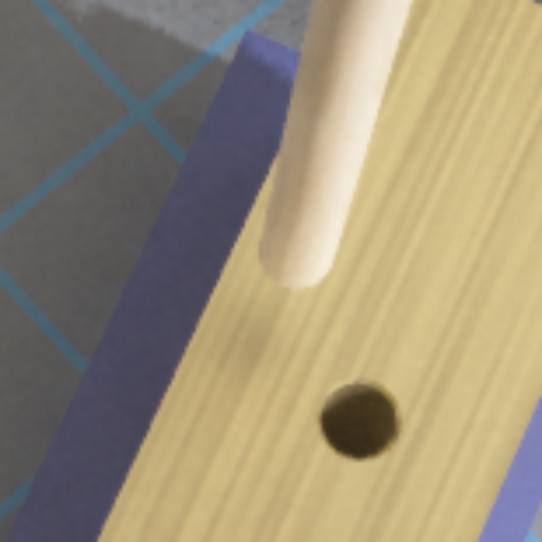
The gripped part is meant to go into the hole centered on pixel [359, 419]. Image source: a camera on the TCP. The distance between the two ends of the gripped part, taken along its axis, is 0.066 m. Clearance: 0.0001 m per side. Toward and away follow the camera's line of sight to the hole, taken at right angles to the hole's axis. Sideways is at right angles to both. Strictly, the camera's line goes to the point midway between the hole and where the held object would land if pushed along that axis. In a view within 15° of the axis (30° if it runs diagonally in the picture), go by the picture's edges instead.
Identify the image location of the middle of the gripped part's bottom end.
(296, 252)
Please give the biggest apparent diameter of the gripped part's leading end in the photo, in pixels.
76 px
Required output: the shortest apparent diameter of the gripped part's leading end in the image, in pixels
71 px
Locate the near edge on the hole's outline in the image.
(341, 451)
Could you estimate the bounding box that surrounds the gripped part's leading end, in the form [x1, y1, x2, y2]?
[258, 216, 333, 288]
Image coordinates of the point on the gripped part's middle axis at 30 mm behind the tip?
(353, 28)
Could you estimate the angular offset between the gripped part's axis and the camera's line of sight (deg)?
21.0 degrees
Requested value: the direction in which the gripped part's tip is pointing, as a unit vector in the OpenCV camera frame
[0.00, 0.17, 0.99]
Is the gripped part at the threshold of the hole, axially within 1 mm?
No
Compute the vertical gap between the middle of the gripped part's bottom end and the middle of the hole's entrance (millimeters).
8.0 mm
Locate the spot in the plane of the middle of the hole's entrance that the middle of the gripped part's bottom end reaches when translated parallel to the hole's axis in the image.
(275, 297)
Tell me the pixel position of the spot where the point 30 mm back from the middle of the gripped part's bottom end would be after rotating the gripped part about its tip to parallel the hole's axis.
(397, 32)
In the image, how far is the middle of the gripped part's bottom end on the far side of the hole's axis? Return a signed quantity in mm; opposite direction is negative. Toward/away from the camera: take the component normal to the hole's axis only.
4.3
